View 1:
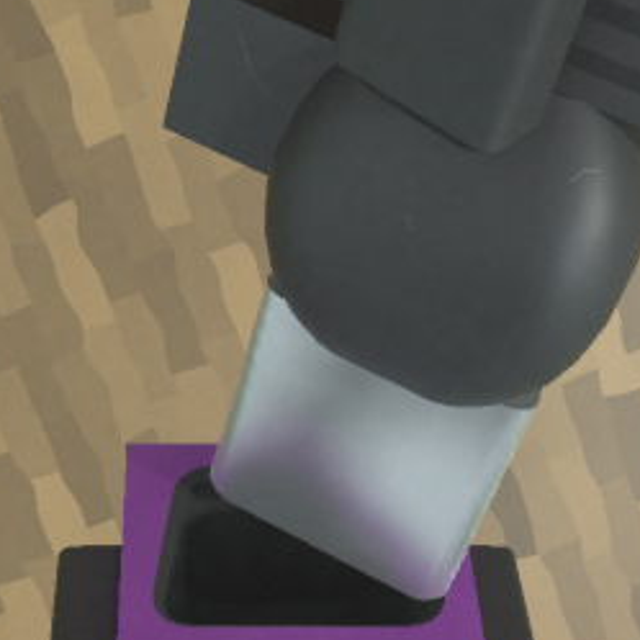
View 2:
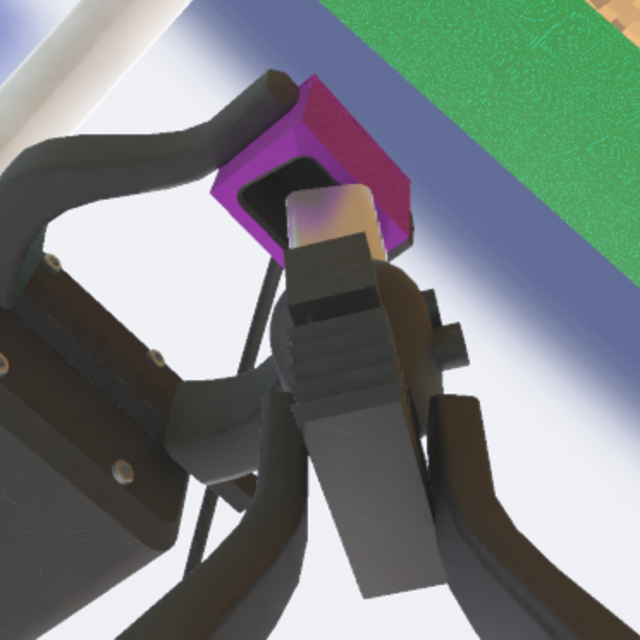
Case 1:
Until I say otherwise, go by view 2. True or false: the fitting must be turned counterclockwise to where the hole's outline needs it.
True
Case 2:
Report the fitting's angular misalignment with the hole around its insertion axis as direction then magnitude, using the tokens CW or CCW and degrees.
CW 28
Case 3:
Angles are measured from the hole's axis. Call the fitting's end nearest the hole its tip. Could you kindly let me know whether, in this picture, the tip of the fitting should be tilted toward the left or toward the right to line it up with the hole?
The tip should be tilted toward the right.
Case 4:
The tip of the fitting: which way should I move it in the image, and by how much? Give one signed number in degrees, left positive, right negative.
-11°
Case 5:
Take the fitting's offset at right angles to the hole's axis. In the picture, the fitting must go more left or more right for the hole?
More left
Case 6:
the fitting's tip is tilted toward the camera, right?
yes
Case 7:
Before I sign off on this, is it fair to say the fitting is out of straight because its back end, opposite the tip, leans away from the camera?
Yes
